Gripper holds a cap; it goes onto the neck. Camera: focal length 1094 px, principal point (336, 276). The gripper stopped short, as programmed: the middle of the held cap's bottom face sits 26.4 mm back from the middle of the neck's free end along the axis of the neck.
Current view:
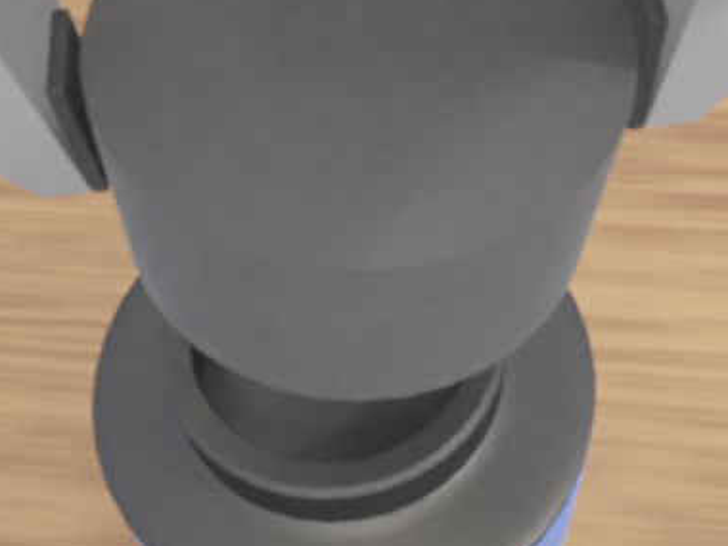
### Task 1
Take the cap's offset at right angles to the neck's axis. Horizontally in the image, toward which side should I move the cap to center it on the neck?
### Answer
The left.
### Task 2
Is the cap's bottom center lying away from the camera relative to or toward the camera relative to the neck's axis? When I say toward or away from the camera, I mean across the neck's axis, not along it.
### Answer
away
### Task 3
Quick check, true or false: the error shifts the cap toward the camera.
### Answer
False
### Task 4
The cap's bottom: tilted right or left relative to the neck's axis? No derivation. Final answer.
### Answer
left
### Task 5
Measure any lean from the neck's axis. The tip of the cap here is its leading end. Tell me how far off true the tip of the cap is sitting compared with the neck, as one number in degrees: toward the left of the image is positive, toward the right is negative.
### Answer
5°
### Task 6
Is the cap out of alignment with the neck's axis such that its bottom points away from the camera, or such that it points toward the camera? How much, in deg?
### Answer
away, 1 degree
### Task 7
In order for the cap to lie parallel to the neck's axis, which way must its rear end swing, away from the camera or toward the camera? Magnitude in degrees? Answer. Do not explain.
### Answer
away, 1 degree
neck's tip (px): (330, 329)
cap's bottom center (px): (355, 192)
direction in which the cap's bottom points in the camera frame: [0.00, 0.52, 0.85]
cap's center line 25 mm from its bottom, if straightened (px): (337, 51)
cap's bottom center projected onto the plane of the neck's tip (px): (369, 301)
